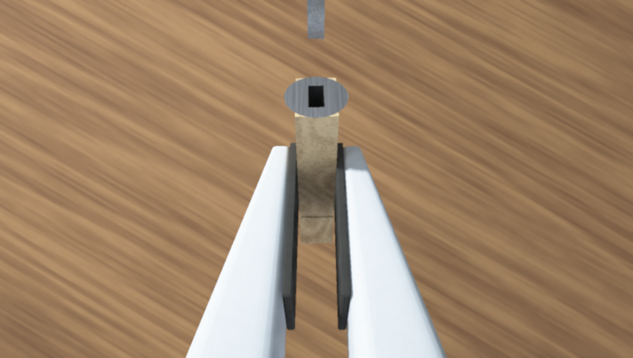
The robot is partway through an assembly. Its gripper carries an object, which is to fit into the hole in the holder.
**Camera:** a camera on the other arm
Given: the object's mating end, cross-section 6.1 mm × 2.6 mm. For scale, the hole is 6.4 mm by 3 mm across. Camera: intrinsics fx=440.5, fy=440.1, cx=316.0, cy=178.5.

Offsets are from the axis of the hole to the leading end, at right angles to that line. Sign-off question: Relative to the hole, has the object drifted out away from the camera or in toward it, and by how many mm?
In toward the camera, 1.4 mm

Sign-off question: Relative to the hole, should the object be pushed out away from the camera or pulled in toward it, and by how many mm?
Out away from the camera, 1.4 mm
